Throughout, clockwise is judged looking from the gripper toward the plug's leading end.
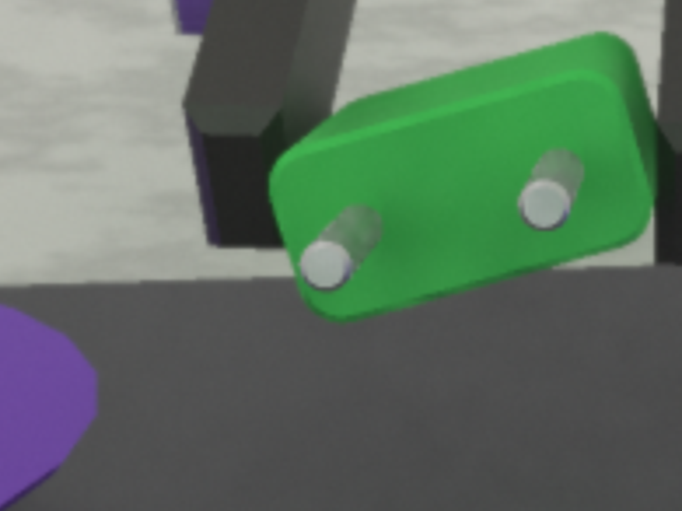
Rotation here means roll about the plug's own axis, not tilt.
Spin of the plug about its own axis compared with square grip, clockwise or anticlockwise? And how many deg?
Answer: clockwise, 18 degrees
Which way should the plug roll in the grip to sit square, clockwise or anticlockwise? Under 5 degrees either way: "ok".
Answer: anticlockwise
